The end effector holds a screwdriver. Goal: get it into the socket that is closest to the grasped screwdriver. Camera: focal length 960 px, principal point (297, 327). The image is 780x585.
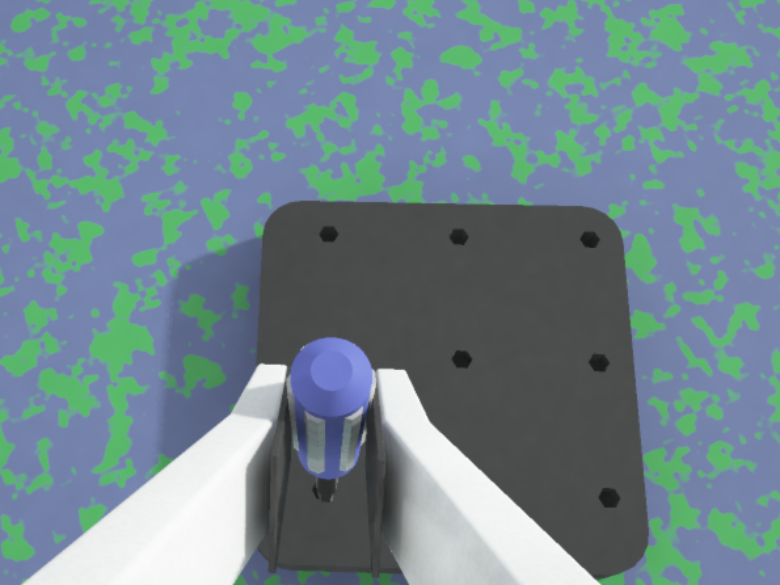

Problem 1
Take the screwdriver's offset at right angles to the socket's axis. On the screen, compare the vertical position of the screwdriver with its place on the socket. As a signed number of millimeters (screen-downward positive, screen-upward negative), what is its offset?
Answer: +2.4 mm

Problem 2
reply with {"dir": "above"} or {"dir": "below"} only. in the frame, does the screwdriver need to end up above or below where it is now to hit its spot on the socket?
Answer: {"dir": "above"}

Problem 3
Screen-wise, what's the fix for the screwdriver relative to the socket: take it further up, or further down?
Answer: Take it further up on the screen.

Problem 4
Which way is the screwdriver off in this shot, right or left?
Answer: It's off to the right.
